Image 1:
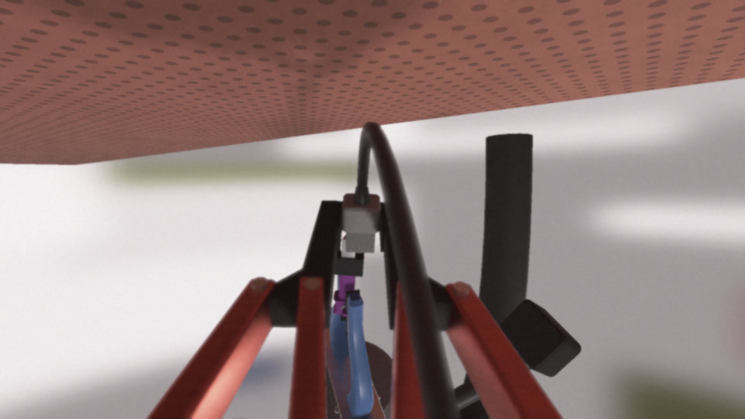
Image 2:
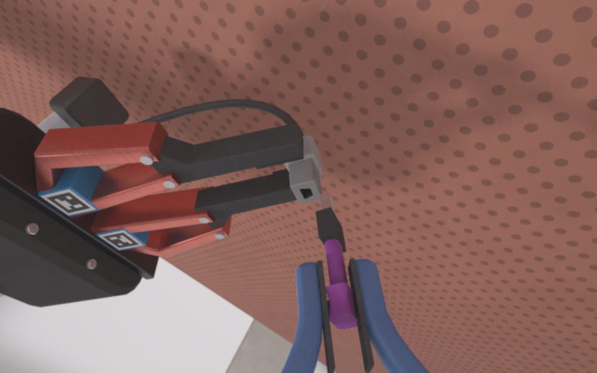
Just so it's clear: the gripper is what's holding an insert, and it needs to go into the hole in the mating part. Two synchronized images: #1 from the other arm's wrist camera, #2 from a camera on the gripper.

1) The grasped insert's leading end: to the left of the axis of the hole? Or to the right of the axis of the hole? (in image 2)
right
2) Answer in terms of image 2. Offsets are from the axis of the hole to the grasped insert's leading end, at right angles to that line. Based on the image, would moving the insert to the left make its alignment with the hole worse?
No
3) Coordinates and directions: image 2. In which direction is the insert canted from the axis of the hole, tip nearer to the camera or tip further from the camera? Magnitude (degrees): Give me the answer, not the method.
1.3° nearer
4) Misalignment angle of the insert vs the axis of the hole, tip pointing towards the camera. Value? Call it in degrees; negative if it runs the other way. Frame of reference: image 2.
1.3
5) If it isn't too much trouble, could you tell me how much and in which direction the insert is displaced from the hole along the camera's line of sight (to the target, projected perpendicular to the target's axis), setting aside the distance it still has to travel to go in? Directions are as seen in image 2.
3.7 mm away from the camera
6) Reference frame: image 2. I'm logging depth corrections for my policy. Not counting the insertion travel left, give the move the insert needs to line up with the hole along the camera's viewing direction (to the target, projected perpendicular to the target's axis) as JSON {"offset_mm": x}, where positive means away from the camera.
{"offset_mm": -3.7}
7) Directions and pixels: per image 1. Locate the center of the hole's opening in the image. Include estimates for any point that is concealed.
(360, 246)
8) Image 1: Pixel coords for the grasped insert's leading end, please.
(349, 237)
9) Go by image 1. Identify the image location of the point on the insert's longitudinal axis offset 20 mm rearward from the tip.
(347, 269)
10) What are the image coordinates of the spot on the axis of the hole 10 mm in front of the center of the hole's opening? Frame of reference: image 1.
(359, 263)
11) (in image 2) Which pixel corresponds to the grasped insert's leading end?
(325, 197)
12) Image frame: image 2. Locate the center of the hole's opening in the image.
(306, 193)
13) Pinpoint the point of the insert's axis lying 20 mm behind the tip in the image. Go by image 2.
(332, 241)
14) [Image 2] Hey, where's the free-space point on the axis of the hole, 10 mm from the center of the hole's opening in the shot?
(309, 214)
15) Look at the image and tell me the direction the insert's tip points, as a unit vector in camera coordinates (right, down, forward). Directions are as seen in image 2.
[-0.08, -0.78, 0.62]
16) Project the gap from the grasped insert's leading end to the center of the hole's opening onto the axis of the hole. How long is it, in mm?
0.2 mm
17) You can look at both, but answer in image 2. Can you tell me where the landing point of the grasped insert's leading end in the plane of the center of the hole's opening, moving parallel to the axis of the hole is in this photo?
(325, 196)
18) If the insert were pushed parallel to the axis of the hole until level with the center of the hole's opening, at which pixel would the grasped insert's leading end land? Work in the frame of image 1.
(349, 237)
